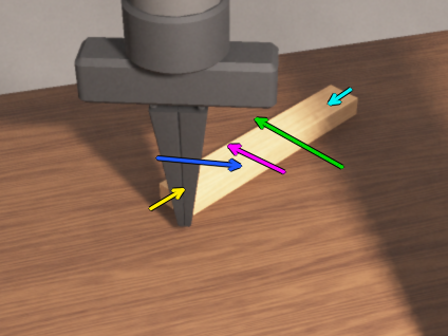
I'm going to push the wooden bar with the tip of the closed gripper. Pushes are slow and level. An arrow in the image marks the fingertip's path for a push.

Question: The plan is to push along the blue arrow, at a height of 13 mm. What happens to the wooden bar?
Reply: It slides, and turns counterclockwise by about 15° (seen from above).
